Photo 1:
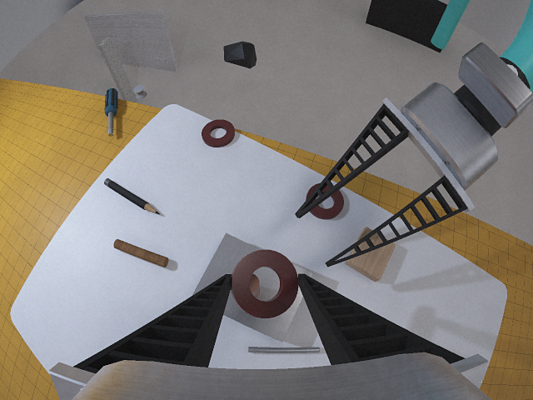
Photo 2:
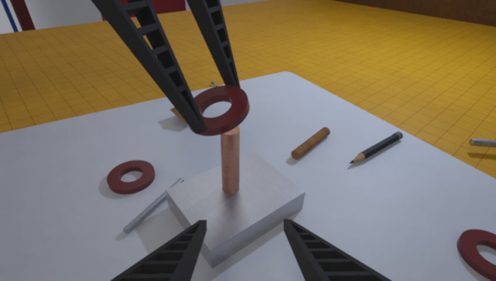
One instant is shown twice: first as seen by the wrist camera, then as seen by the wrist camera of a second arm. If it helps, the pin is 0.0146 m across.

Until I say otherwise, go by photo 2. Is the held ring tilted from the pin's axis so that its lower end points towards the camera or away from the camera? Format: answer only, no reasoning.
Away
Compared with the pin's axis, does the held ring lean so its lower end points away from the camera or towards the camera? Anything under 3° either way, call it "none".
Away
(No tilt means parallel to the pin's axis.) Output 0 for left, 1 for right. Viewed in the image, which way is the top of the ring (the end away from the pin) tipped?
0
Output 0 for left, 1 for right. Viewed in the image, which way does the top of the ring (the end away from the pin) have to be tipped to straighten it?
1
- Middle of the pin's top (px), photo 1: (249, 282)
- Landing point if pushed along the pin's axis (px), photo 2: (219, 134)
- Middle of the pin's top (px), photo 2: (230, 129)
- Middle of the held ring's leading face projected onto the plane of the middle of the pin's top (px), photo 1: (263, 287)
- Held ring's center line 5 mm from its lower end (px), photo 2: (215, 106)
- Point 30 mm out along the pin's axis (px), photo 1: (247, 276)
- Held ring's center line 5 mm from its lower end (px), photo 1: (266, 284)
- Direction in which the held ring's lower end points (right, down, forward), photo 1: [-0.31, 0.28, 0.91]
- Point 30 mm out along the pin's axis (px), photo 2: (229, 92)
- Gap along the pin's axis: 18.3 mm
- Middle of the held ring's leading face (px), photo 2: (218, 112)
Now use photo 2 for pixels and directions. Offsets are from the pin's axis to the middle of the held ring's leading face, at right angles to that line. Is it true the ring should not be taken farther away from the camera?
No
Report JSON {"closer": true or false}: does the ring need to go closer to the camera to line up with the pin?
{"closer": false}
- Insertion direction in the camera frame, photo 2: [-0.02, 0.82, 0.57]
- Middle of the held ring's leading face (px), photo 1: (263, 283)
